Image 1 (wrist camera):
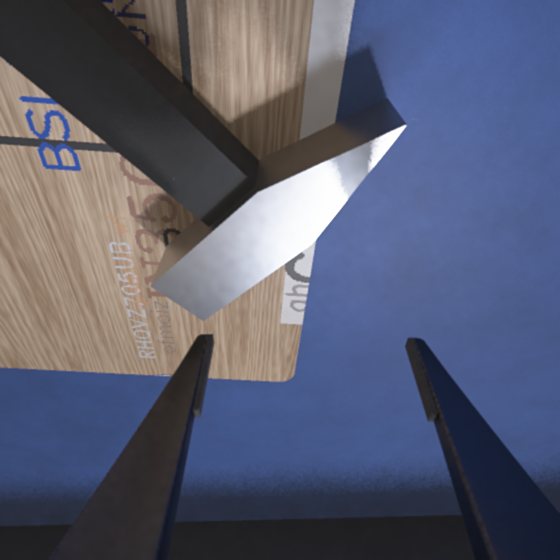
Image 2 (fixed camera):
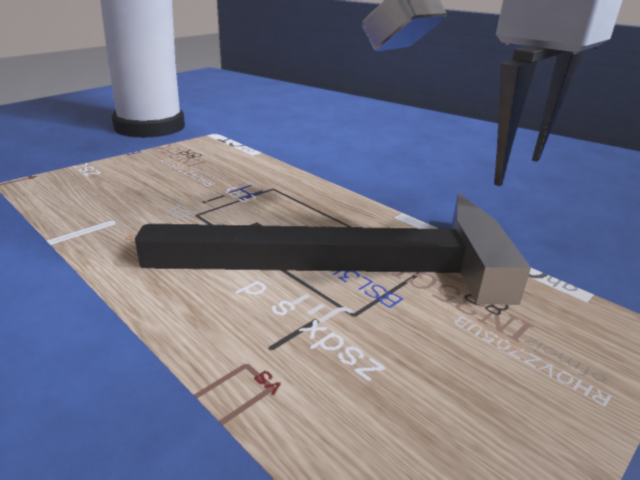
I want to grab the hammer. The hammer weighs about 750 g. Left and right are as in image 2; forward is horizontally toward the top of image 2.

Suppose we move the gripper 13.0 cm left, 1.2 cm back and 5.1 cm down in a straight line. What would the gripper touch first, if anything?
Nothing
